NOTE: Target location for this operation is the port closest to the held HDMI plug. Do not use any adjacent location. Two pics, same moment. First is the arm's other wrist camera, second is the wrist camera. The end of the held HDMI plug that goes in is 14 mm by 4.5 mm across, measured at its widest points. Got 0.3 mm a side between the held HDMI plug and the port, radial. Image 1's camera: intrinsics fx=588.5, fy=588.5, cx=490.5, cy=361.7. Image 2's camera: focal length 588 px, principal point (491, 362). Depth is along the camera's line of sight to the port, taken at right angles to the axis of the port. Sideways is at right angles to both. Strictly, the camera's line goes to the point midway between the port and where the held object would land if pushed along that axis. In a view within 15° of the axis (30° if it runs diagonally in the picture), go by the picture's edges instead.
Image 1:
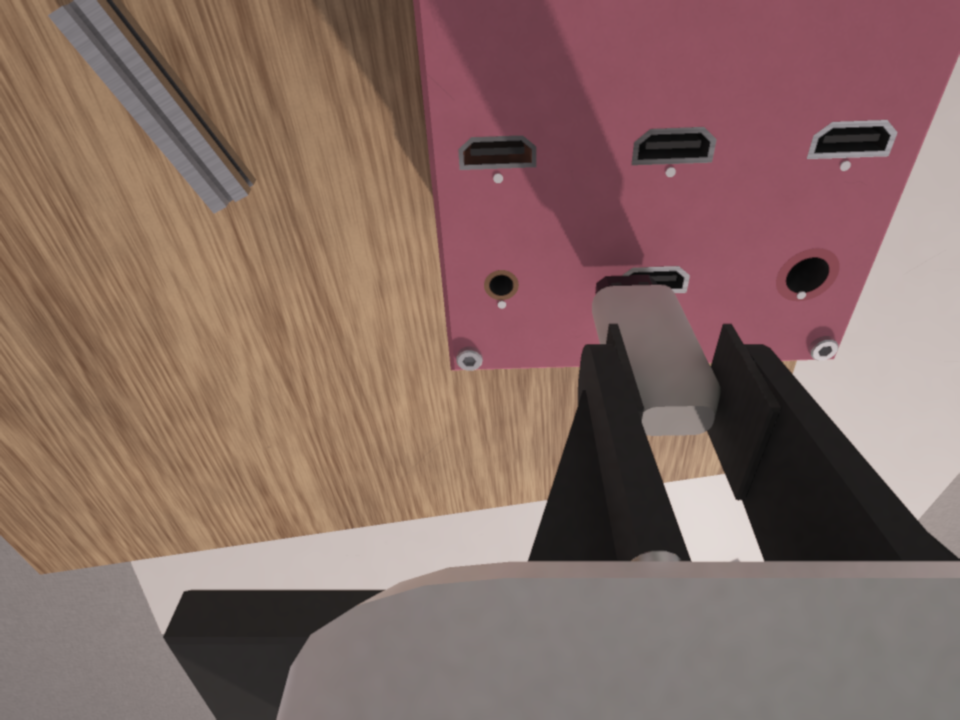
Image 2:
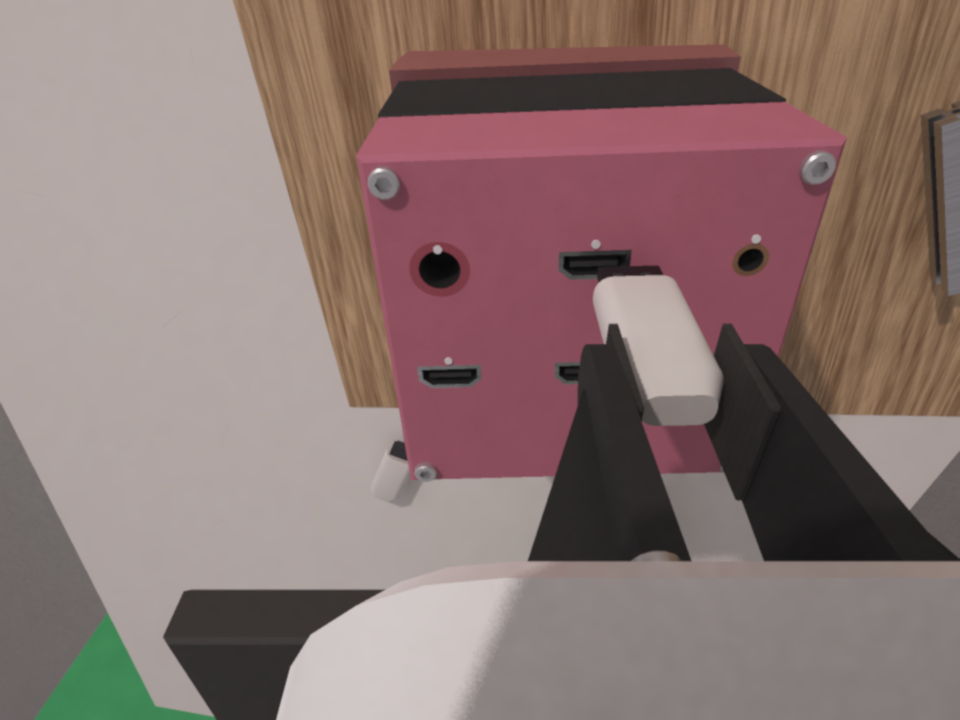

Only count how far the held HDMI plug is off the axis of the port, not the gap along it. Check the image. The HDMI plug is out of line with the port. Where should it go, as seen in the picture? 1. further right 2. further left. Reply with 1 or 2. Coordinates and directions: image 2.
2
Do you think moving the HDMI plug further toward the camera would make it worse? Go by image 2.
No
